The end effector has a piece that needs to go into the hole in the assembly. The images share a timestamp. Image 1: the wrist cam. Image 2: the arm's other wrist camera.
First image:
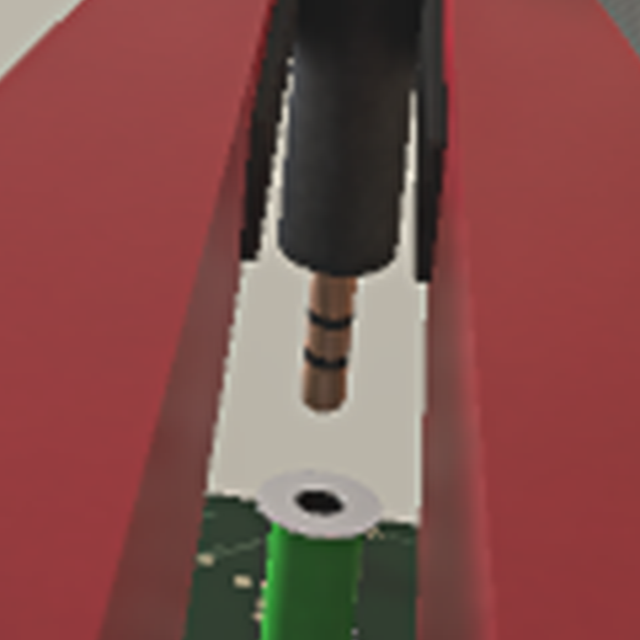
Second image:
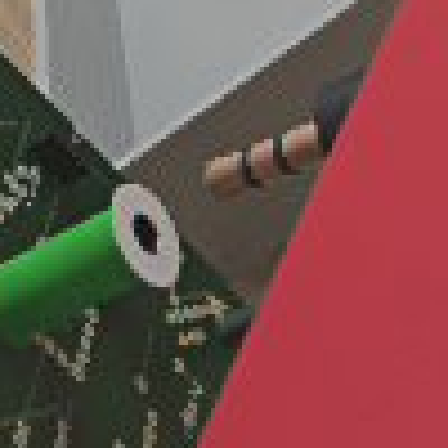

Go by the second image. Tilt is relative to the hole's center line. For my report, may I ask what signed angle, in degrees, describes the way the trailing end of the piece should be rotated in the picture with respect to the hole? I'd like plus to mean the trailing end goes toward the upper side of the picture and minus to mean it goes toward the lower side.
+5°
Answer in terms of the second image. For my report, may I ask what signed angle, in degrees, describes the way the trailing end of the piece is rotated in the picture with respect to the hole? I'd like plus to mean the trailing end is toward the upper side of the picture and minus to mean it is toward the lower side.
-5°
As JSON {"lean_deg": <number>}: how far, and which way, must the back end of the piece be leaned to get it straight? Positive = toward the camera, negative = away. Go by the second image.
{"lean_deg": -8}
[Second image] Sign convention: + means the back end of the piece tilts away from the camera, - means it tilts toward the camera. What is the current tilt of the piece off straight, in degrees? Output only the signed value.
-8
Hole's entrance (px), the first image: (319, 503)
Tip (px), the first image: (322, 404)
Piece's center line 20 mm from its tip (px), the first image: (344, 172)
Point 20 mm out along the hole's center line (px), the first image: (344, 254)
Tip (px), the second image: (213, 183)
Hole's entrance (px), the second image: (146, 234)
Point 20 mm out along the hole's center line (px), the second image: (337, 134)
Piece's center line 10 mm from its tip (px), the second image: (306, 146)
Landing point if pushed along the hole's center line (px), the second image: (144, 219)
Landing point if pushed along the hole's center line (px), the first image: (313, 493)
